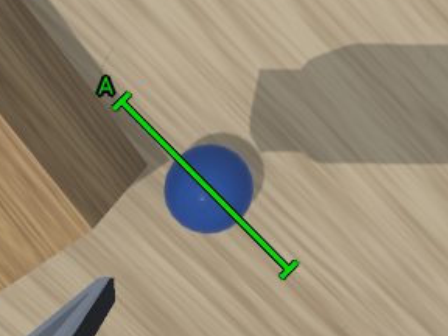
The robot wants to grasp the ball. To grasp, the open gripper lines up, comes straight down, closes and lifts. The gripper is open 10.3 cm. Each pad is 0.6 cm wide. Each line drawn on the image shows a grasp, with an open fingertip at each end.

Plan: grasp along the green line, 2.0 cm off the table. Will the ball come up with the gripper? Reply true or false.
true
